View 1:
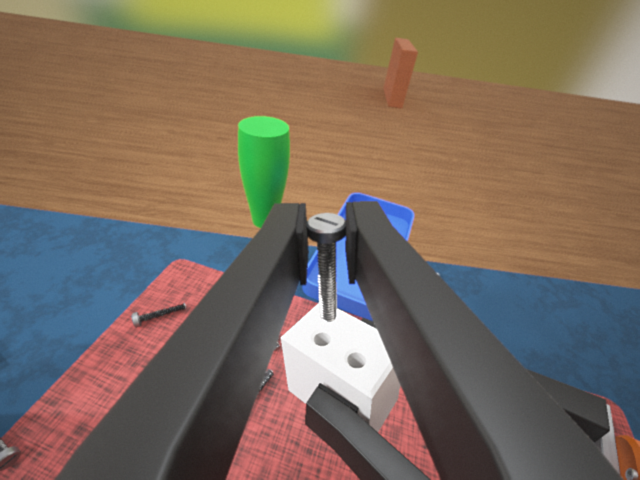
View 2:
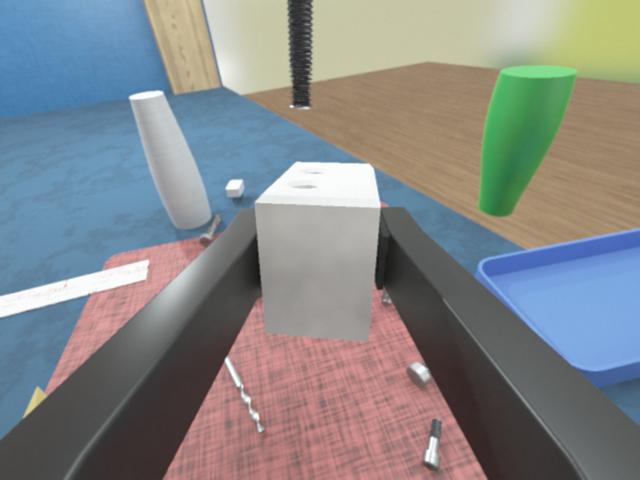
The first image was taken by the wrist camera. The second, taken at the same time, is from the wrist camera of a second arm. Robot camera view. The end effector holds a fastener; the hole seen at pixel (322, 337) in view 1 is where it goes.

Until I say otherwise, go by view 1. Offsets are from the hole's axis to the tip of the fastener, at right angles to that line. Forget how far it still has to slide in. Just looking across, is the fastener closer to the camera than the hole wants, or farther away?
closer
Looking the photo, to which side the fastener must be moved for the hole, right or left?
Left
